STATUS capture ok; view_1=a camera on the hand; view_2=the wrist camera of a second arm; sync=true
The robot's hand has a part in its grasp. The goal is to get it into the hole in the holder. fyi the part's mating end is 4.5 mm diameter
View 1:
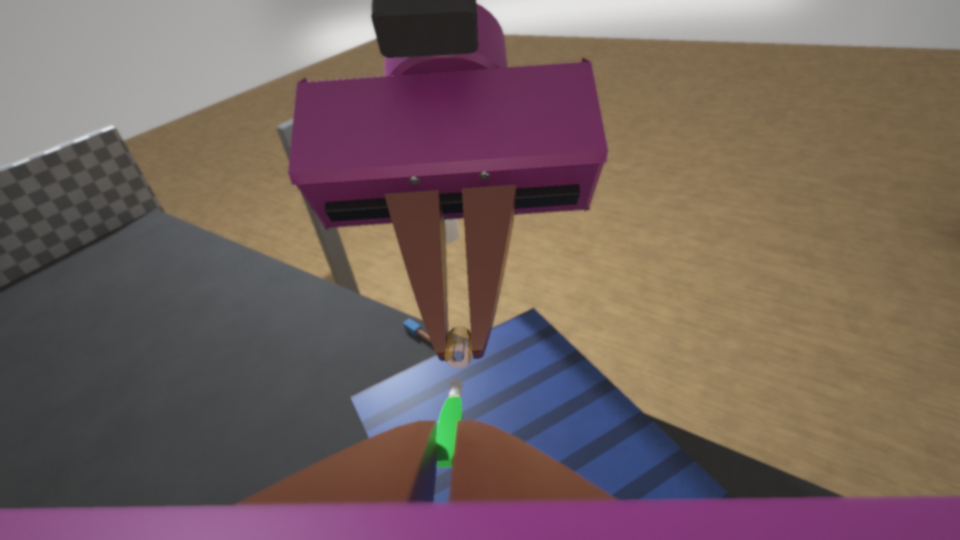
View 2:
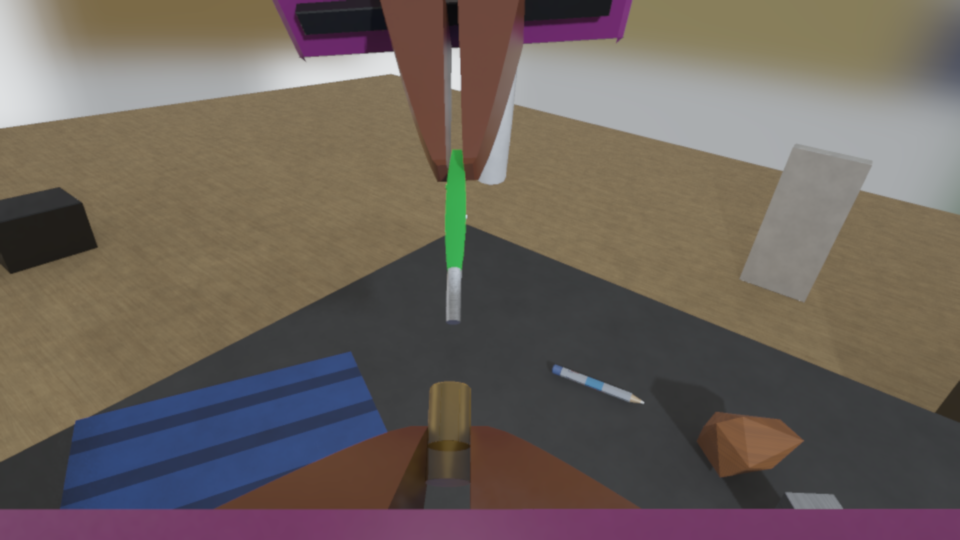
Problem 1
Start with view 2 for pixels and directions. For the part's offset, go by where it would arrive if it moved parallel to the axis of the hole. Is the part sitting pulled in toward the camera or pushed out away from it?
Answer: Pushed out away from the camera, 3 mm.

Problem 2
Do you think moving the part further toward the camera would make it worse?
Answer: No

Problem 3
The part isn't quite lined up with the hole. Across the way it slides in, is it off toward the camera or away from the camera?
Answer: away

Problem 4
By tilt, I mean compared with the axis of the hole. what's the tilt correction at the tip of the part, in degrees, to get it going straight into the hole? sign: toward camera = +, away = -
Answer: +7°

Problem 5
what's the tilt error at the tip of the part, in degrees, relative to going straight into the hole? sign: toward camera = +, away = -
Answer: -7°
